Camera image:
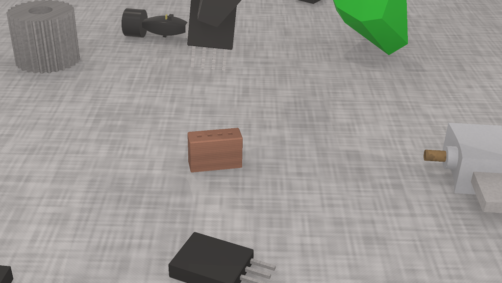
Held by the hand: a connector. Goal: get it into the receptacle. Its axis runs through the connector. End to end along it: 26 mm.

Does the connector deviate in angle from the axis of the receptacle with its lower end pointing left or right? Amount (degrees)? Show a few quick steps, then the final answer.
Lower end at (207, 68)
10 mm back along its center line: (210, 38)
If it were straight, that would be at (207, 40)
The difference has a component of 3.0 px right
At about 3.04 px/mm, that's 3.0 / 3.04 = 1.0 mm
Its top leans asin(1.0 / 10) = 6° that way, so its lower end points left
Final answer: left, 6°
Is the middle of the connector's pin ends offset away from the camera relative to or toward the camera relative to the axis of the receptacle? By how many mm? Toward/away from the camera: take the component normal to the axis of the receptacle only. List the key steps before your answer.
Lower end at (207, 68), receptacle at (214, 134)
Gap along the axis ≈ 18.9 mm
Pushed straight in, it lands at (208, 118)
Its miss has a component of 16.5 px away from the camera
Scale that way ≈ 1.45 px/mm
Offset = 16.5 / 1.45 = 11.4 mm
Final answer: away, 11.4 mm
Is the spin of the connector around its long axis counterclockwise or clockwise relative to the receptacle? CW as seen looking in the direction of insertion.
clockwise
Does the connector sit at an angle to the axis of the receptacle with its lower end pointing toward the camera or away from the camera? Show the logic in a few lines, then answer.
If it were straight, the connector would be seen about 65° from end-on
It's seen about 85° from end-on
Its top leans 85 - 65 = 20° away from the camera, so its lower end points toward the camera
Final answer: toward
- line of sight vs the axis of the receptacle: 59°
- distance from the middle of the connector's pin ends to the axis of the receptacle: 11.6 mm
